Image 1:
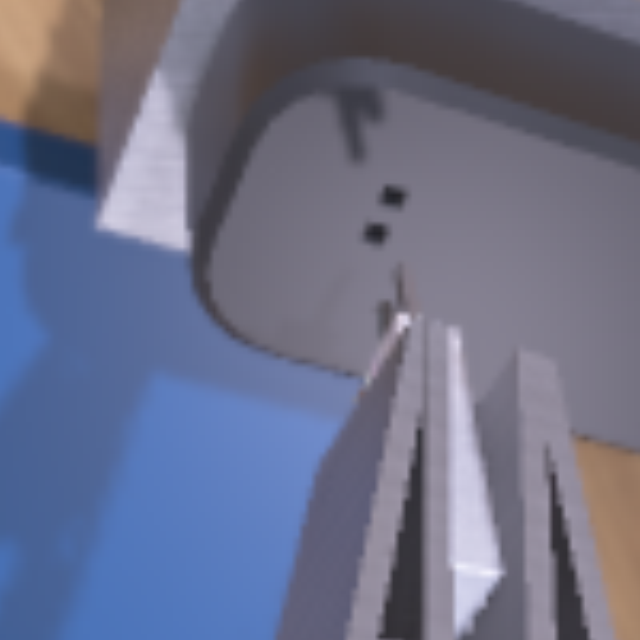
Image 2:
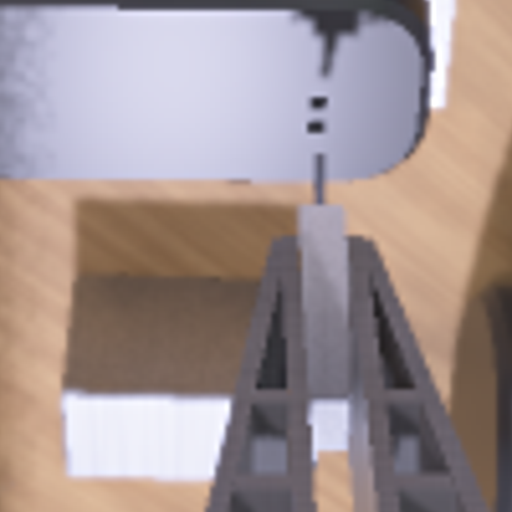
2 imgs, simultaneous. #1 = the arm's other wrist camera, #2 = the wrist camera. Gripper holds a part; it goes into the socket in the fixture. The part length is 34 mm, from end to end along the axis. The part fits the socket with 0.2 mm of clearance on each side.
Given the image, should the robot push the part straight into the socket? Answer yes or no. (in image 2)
Yes. It's lined up and straight, so push it straight in.
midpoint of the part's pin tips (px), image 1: (393, 288)
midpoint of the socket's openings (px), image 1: (383, 216)
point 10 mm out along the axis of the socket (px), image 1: (395, 293)
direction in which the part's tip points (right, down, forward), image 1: [-0.14, -0.66, 0.74]
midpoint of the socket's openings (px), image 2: (317, 114)
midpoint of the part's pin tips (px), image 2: (319, 170)
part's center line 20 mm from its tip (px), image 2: (322, 309)
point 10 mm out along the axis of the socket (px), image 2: (319, 176)
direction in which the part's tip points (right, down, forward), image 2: [0.02, -0.69, 0.72]
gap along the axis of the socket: 9 mm
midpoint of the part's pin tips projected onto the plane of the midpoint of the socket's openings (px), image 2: (317, 113)
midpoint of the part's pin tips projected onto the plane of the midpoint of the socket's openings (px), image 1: (383, 218)
